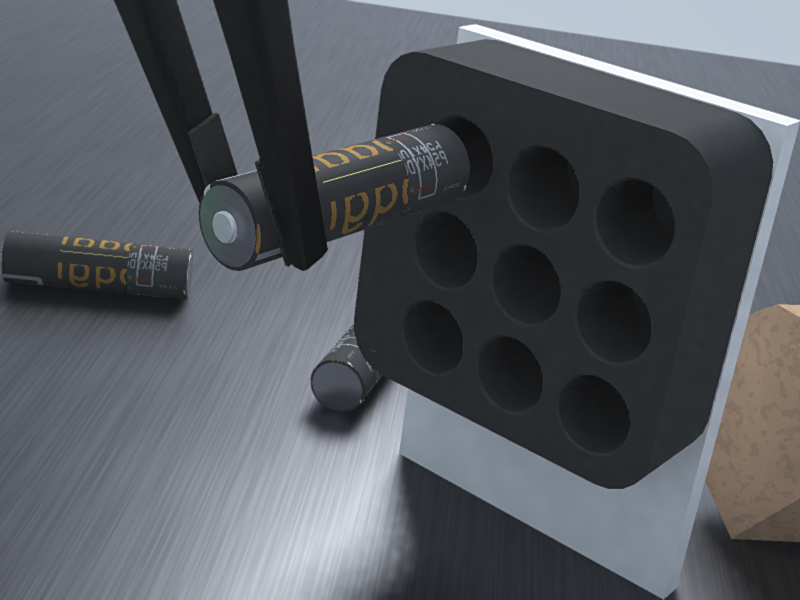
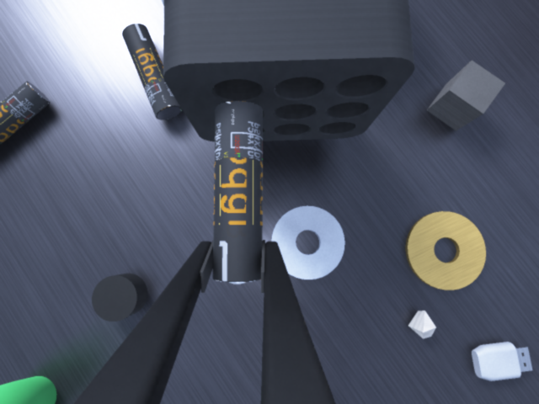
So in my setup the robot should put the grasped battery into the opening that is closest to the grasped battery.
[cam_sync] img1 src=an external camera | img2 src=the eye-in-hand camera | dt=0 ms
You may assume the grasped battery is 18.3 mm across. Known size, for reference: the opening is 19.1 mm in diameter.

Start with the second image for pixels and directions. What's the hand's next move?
It's lined up and straight, so push it straight in.
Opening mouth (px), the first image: (458, 158)
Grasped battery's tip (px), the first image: (440, 163)
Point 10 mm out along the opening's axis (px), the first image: (432, 165)
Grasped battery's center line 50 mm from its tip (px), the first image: (283, 209)
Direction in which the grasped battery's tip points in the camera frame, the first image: [0.66, -0.27, 0.70]
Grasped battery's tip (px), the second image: (239, 109)
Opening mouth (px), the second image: (238, 91)
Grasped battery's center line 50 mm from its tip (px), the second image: (238, 238)
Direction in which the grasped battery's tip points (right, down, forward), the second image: [0.00, -0.99, 0.10]
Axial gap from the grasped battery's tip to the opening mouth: 7 mm
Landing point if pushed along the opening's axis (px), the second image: (238, 91)
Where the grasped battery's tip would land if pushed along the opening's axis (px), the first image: (459, 157)

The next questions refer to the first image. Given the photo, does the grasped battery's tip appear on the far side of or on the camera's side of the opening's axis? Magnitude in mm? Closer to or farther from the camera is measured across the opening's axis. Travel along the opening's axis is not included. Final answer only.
0 mm
